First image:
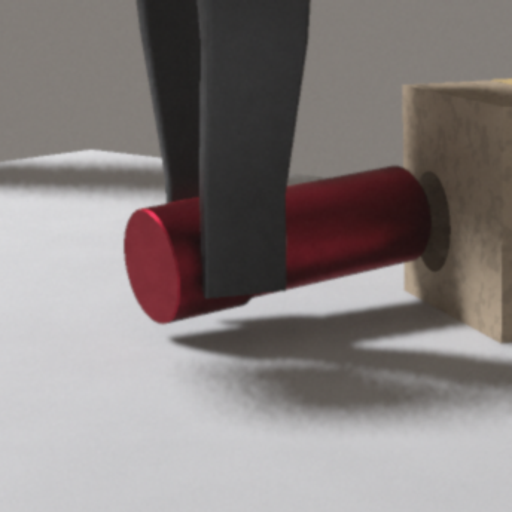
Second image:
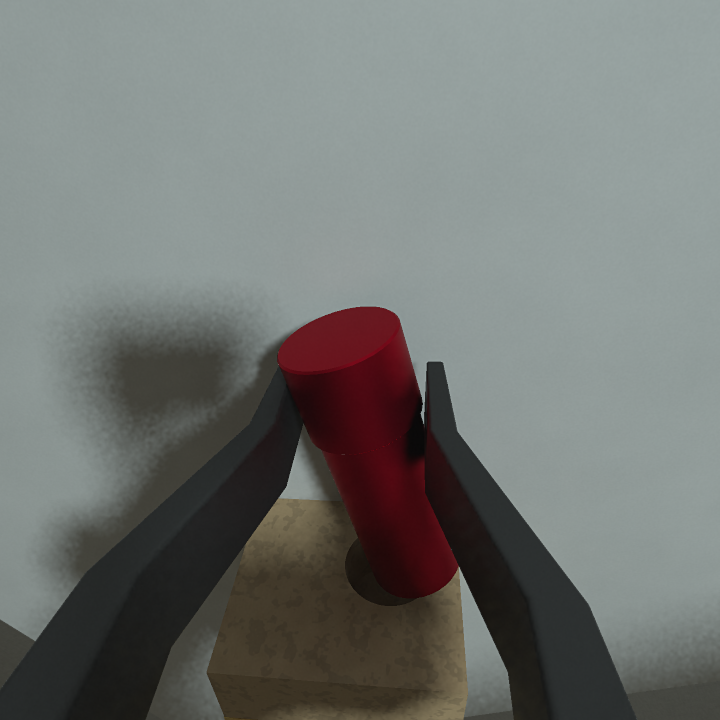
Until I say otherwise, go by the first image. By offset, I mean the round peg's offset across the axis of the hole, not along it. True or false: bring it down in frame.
True

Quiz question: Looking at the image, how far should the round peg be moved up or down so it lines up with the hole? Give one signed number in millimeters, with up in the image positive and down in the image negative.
-3 mm

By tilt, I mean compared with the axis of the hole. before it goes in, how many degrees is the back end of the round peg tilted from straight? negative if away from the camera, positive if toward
+14°

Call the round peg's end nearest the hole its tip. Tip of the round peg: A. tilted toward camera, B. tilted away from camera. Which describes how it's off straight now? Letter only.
B

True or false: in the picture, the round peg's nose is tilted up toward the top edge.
True

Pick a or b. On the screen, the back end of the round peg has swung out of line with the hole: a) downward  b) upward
a

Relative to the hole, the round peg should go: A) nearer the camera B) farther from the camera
A
